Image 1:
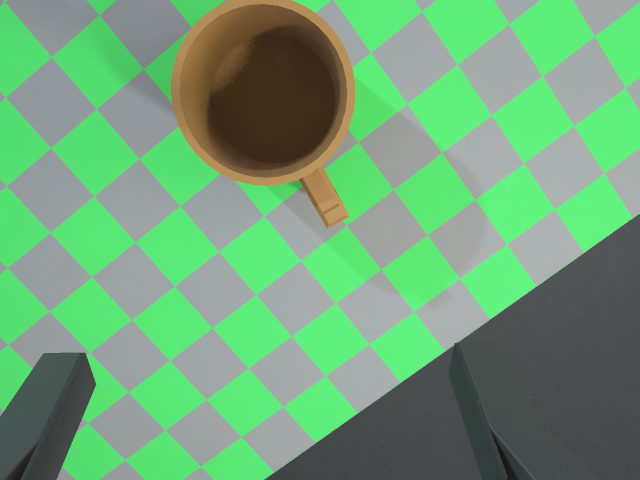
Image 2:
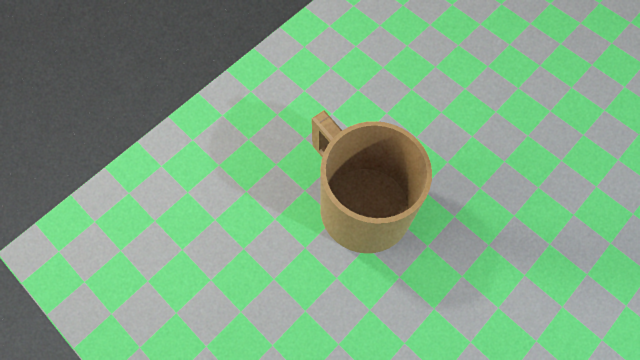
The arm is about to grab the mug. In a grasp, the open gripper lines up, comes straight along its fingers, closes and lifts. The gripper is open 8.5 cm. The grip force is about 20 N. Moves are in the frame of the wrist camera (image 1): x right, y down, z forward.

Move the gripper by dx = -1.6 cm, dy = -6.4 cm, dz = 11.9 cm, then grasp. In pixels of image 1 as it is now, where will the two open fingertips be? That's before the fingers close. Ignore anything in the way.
(170, 168) and (352, 165)

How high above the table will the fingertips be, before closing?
5.8 cm

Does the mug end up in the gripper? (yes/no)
yes
